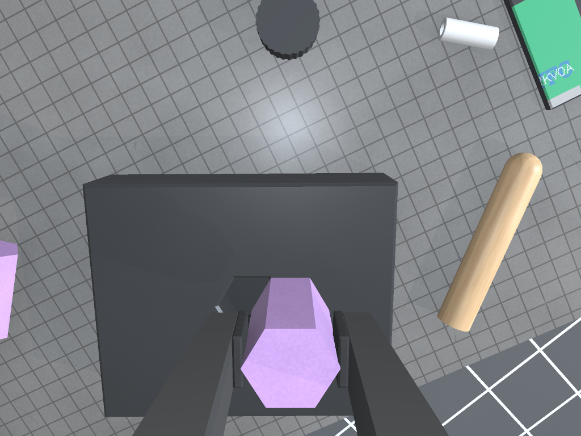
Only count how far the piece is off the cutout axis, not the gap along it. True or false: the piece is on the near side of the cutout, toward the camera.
True
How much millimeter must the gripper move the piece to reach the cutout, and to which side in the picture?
12 mm to the left
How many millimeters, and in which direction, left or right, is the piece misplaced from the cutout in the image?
12 mm, right
